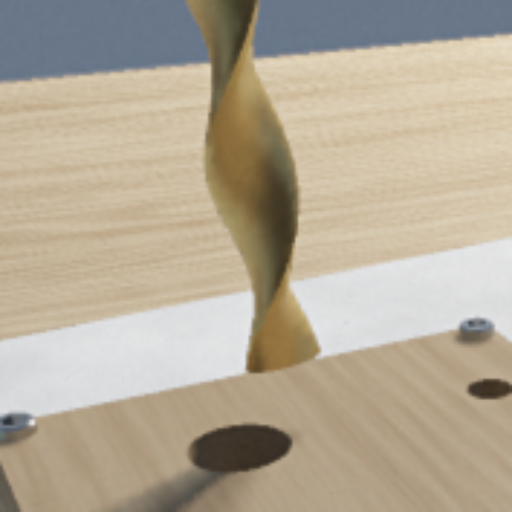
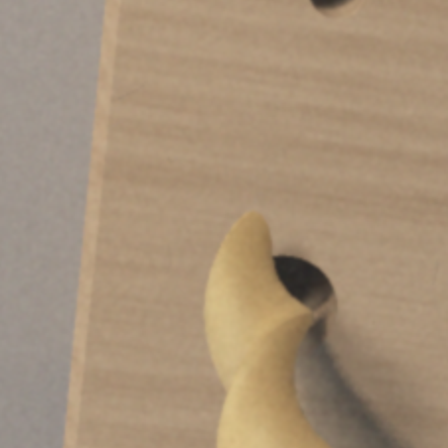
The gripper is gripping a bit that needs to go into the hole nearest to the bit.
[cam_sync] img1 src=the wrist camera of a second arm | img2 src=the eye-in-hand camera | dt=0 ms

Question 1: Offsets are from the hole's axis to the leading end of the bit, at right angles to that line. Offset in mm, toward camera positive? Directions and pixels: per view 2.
11.9 mm
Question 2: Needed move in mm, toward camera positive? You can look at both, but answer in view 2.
-11.9 mm
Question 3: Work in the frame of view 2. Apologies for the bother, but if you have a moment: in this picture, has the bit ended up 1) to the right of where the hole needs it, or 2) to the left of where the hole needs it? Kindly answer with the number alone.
2
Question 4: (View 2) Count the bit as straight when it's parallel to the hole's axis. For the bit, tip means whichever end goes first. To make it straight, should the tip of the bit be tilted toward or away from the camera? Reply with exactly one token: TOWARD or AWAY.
AWAY
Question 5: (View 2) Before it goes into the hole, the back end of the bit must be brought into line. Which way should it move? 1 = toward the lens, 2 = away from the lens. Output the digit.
1
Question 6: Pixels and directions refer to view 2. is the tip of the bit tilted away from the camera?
no
